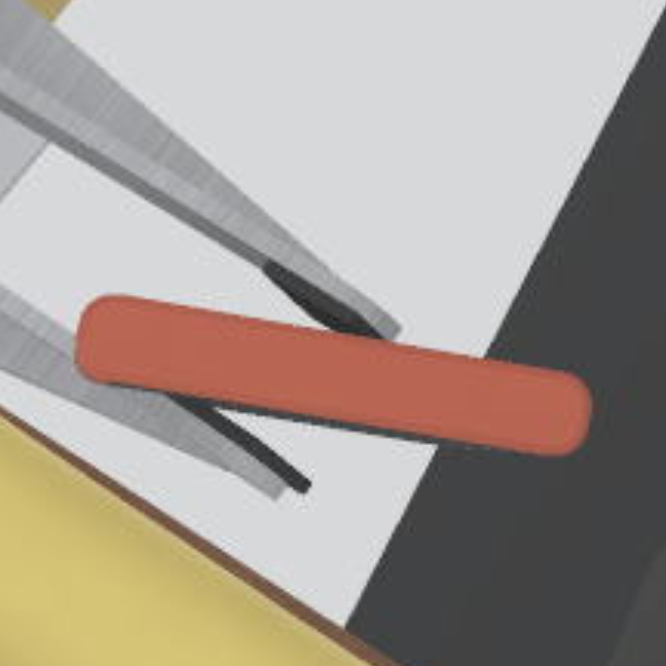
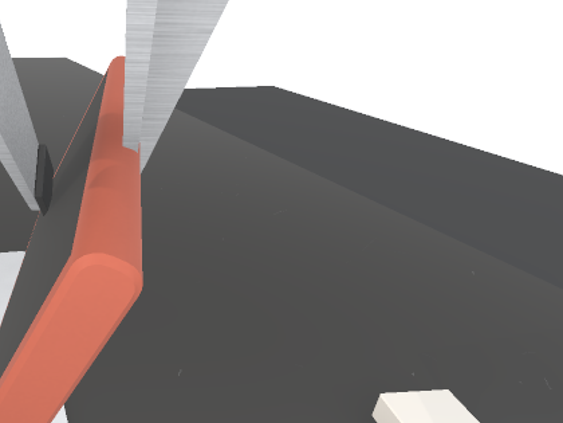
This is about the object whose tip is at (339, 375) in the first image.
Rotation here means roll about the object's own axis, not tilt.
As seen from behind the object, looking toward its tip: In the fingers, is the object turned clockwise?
Yes
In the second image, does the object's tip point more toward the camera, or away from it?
Away
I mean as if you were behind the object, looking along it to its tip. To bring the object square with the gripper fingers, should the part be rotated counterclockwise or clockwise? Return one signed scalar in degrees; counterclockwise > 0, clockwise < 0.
26.1
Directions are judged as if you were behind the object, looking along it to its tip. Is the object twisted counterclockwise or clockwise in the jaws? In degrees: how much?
Clockwise, 26.1°
